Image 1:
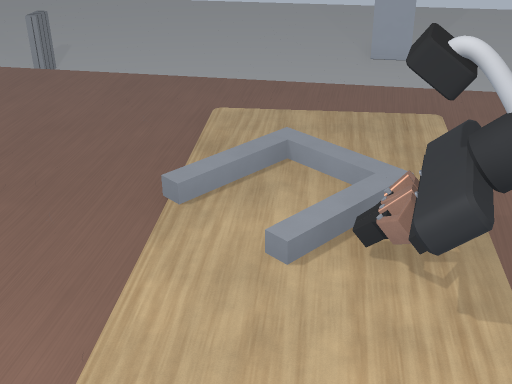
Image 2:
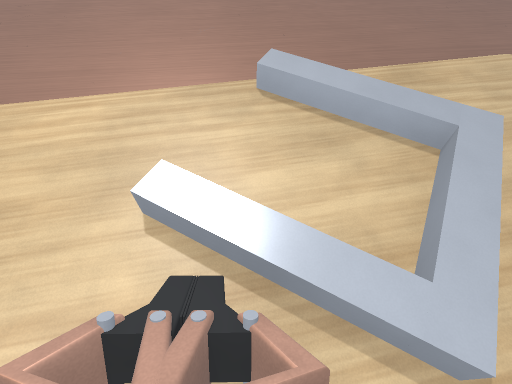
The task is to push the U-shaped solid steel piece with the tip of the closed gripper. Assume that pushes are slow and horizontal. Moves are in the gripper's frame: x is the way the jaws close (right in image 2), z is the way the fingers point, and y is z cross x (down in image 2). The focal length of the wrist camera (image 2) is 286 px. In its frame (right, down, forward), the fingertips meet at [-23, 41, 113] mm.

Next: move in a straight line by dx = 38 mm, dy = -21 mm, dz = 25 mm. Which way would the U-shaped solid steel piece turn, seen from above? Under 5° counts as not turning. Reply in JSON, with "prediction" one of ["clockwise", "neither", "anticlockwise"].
{"prediction": "neither"}
